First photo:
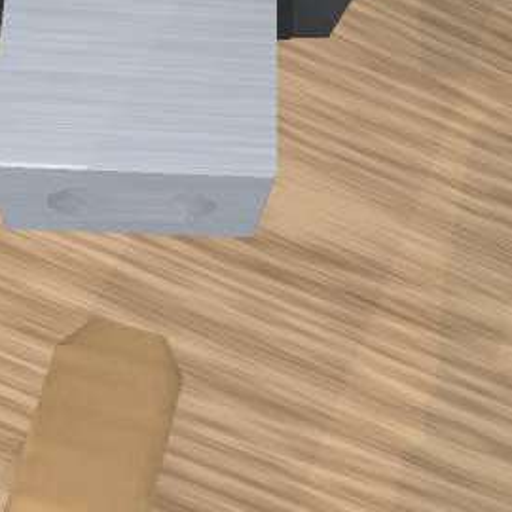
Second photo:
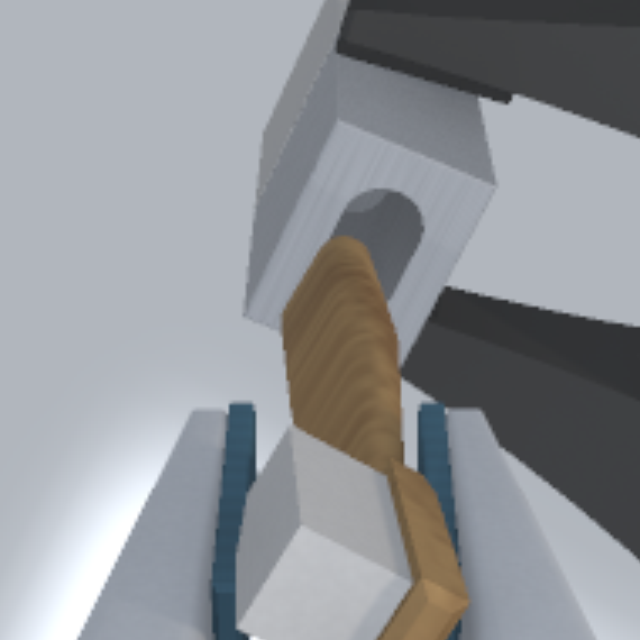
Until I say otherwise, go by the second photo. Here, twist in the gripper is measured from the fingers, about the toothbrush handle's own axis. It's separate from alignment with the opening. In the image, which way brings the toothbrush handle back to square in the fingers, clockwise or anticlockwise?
anticlockwise
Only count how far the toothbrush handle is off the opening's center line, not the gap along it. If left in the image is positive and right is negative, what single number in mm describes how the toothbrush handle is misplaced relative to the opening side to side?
+6 mm
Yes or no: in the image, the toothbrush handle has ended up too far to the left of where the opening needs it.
Yes
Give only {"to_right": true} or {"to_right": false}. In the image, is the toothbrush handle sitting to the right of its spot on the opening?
{"to_right": false}
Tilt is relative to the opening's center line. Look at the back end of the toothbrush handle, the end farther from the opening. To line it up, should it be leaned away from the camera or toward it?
Away
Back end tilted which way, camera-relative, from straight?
Toward the camera.
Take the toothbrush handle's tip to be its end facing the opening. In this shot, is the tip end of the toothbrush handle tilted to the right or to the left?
It's tilted to the left.
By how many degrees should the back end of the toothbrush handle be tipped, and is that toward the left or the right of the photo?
3.8°, toward the left.
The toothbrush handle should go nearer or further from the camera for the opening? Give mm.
Further, 2 mm.
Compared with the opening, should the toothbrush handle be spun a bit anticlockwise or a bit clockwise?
anticlockwise
